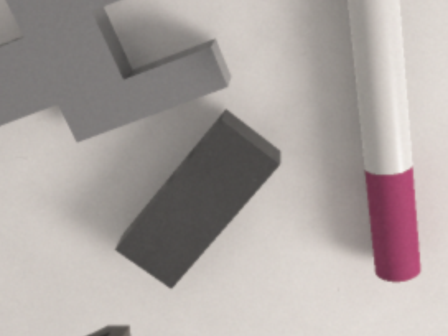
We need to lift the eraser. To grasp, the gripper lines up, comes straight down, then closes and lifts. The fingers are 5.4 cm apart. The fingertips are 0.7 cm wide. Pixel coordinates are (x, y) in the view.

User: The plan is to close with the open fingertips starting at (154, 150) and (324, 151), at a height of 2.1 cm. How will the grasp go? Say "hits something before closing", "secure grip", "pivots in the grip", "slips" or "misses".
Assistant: misses
